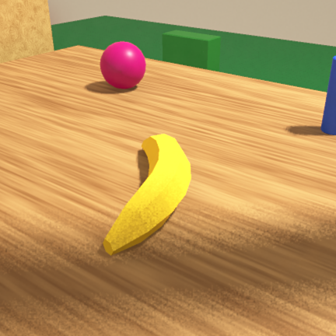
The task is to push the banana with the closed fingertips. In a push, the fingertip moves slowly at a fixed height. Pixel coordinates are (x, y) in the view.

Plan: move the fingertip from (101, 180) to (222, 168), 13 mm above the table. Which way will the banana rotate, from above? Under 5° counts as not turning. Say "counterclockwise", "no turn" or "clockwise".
clockwise
